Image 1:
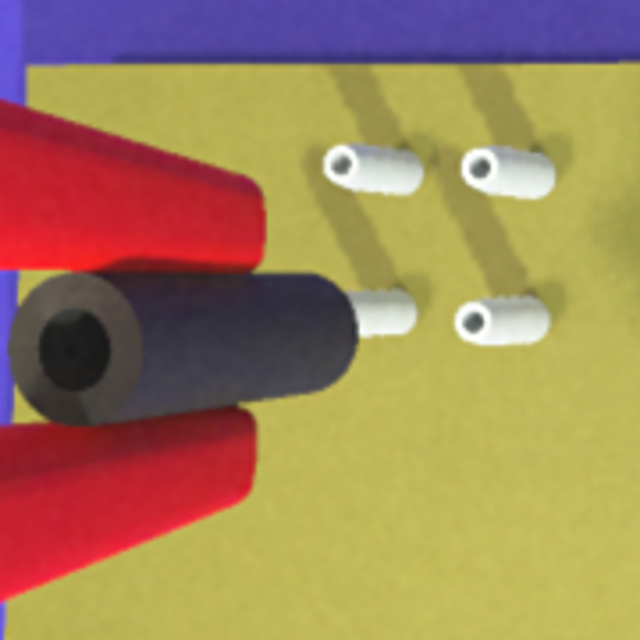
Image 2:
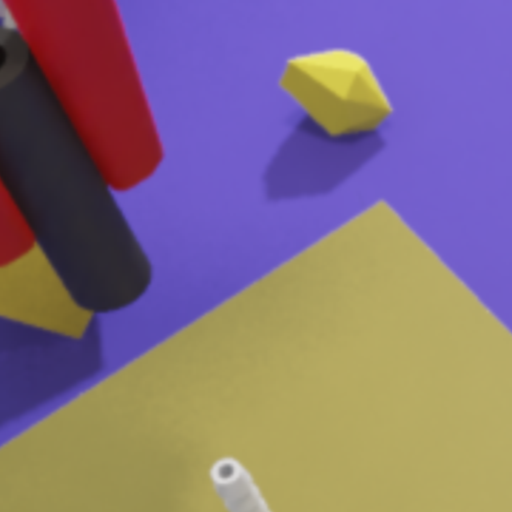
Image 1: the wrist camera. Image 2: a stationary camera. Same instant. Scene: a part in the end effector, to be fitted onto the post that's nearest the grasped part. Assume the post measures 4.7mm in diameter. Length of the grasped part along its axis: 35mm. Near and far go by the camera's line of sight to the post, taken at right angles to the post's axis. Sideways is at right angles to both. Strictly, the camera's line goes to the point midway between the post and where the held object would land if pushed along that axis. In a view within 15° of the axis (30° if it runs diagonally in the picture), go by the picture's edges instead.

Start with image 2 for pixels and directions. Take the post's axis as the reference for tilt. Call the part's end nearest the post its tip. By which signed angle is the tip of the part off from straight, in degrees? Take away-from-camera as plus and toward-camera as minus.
-3°
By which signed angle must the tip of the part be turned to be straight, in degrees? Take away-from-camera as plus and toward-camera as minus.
+3°
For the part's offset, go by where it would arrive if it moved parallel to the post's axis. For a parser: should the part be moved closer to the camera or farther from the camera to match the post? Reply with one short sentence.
It should be moved closer to the camera.
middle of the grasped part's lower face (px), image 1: (304, 332)
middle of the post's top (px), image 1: (473, 322)
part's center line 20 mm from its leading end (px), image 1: (185, 341)
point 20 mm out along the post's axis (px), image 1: (386, 326)
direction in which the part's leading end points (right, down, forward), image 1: [0.38, 0.01, 0.93]
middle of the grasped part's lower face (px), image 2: (111, 281)
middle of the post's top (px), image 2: (226, 471)
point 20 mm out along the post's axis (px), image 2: (177, 388)
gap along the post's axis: 40.1 mm
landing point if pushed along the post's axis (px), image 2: (216, 460)
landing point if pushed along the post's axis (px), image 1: (494, 323)
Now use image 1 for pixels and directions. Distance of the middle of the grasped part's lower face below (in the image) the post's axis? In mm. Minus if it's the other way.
0.2
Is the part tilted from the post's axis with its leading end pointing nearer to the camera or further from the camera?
further
